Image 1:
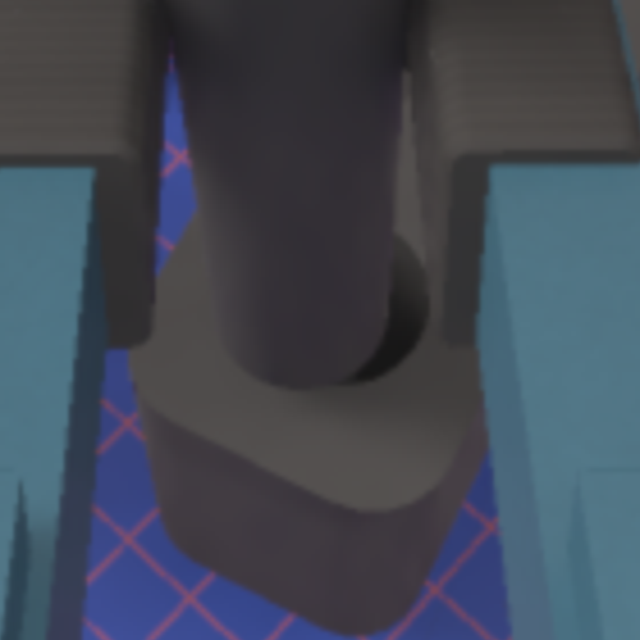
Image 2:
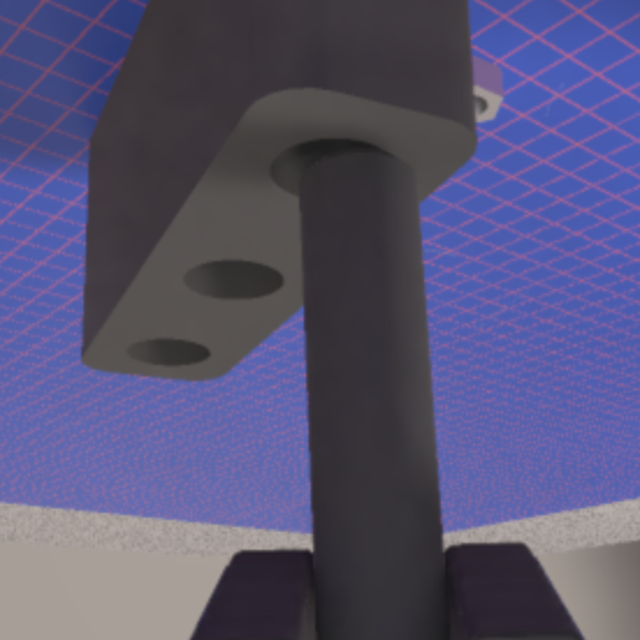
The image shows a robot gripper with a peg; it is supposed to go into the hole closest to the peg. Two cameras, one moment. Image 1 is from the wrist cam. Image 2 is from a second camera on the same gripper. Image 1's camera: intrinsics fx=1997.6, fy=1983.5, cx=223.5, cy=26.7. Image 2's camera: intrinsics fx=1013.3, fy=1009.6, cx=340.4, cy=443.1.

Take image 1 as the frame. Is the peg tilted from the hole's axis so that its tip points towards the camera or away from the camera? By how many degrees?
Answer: away, 0.9°

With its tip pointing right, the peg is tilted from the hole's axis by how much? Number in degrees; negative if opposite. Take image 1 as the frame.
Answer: +1.1

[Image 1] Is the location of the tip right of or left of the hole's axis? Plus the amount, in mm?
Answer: left, 3.1 mm

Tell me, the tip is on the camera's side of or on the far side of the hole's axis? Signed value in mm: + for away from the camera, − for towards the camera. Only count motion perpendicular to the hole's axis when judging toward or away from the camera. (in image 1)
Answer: -2.1

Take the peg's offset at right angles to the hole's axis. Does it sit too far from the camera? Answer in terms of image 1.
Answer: No.
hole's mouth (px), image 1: (336, 297)
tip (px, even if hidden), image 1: (300, 312)
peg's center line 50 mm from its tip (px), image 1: (289, 54)
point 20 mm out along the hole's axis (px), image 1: (341, 206)
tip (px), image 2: (357, 171)
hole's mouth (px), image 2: (333, 171)
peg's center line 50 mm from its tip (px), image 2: (378, 550)
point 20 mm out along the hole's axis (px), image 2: (336, 312)
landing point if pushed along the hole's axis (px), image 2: (357, 163)
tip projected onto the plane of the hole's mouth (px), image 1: (300, 317)

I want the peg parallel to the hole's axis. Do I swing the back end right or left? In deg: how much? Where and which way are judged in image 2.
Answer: left, 1.2°

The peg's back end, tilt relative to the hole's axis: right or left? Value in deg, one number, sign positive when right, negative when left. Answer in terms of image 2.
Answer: +1.2
